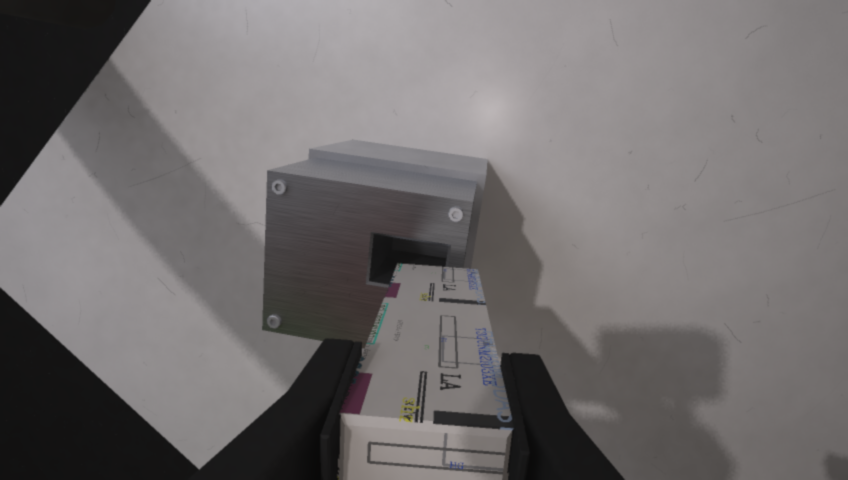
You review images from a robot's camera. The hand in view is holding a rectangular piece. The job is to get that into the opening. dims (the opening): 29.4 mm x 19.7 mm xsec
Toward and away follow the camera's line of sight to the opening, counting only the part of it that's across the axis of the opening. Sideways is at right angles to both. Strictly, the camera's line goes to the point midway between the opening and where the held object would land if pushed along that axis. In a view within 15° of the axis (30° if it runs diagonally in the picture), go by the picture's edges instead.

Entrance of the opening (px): (407, 264)
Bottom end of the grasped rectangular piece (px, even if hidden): (435, 290)
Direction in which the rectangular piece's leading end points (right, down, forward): [0.03, -0.22, 0.98]
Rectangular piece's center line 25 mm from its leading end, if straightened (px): (426, 320)
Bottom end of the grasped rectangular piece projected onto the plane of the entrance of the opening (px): (439, 280)

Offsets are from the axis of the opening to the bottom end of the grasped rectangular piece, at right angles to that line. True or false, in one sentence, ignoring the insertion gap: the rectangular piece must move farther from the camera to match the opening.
False, it must not move farther from the camera.

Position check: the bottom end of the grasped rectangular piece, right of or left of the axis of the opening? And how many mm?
13.7 mm right

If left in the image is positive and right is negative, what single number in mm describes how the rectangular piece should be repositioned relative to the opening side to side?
+13.7 mm

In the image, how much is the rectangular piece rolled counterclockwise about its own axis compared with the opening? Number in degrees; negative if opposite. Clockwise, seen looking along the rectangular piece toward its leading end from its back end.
4

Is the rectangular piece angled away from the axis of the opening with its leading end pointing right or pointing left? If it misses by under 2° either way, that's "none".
Left

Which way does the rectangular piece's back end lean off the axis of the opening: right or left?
Right

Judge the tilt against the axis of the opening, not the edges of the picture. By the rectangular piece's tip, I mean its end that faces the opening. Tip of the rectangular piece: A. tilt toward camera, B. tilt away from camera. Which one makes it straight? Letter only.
A

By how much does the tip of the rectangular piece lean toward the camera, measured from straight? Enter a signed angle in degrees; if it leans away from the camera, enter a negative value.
-5°
